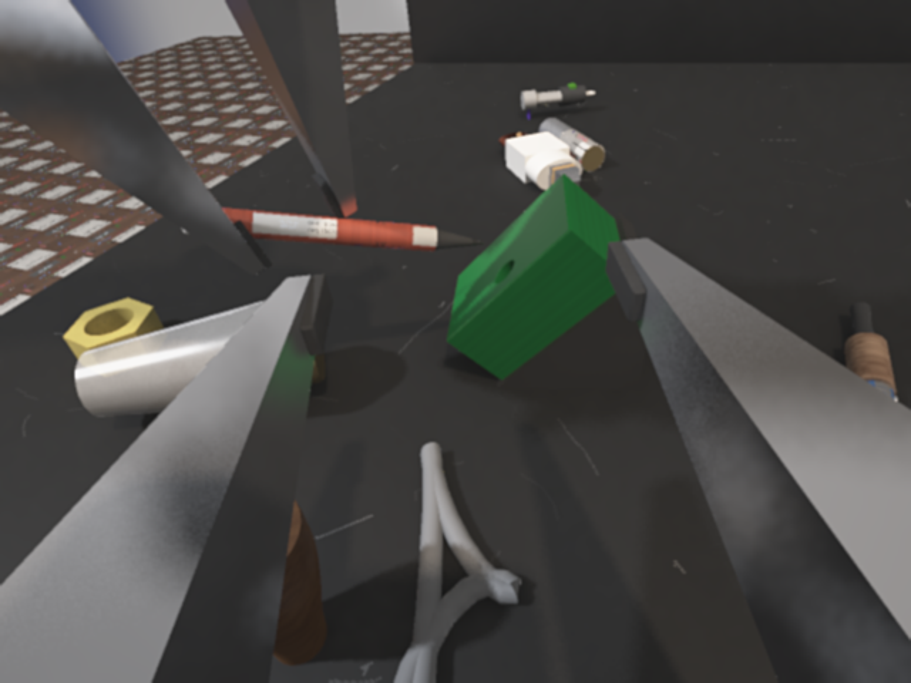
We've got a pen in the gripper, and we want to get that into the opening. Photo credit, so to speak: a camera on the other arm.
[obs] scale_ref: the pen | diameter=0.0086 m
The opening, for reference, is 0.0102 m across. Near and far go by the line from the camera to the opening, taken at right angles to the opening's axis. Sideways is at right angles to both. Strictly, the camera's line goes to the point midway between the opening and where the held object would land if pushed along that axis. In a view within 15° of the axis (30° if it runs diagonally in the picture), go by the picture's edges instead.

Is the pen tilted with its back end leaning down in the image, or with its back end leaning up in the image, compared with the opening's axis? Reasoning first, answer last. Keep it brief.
Leading end at (483, 243)
50 mm back along its center line: (341, 231)
If it were straight, that would be at (367, 150)
The difference has a component of 79.5 px down in the image
At about 3.07 px/mm, that's 79.5 / 3.07 = 25.9 mm
Its back end leans asin(25.9 / 50) = 31° that way, so its leading end points up in the image
Answer: down
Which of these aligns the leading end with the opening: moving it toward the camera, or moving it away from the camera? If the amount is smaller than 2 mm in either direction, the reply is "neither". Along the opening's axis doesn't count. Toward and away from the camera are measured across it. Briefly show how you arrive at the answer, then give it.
Leading end at (483, 243), opening at (504, 271)
Gap along the axis ≈ 11.9 mm
Pushed straight in, it lands at (507, 262)
Its miss has a component of 2.9 px away from the camera
Scale that way ≈ 0.92 px/mm
Offset = 2.9 / 0.92 = 3.2 mm
Answer: toward
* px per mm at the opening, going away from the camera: 0.9
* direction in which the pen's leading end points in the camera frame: [0.95, 0.02, 0.31]
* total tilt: 32°
